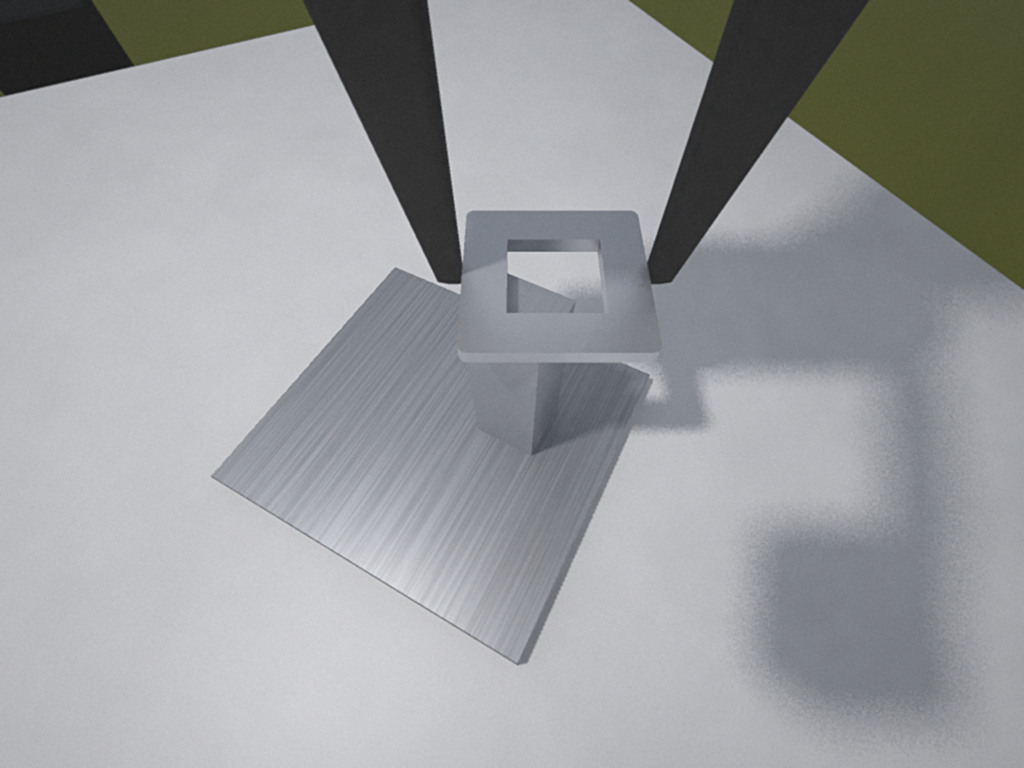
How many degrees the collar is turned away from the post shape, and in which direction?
27.9° counterclockwise

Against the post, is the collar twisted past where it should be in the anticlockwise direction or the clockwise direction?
anticlockwise

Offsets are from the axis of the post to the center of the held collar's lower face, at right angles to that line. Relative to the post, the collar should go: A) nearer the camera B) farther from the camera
A

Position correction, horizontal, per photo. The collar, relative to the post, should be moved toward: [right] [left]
Left

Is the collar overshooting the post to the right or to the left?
right
